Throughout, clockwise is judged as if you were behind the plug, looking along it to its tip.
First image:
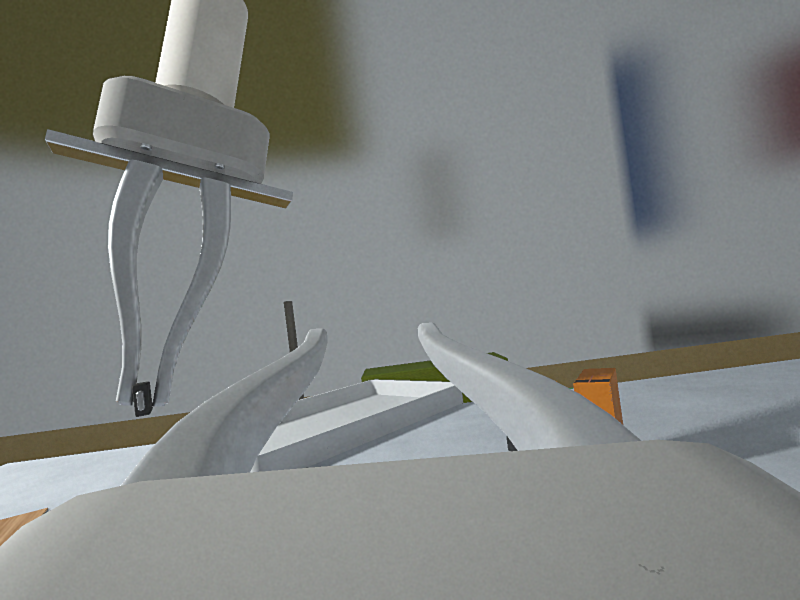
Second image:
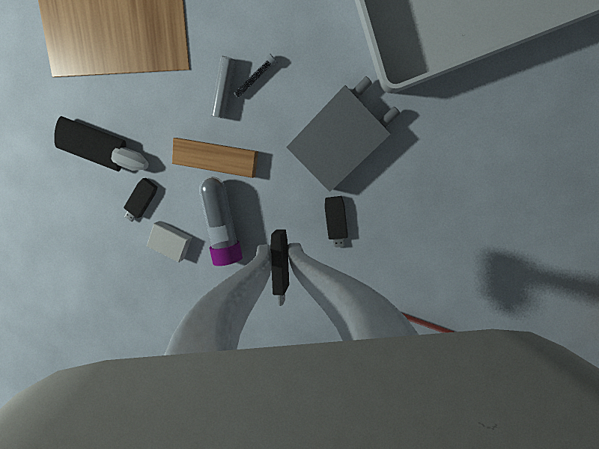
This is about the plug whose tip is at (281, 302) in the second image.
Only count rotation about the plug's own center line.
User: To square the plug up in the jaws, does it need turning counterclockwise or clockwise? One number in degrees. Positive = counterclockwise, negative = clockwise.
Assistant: +14

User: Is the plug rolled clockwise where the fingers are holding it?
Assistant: Yes

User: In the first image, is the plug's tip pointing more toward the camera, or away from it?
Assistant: Toward

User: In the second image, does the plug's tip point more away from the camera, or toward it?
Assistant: Away
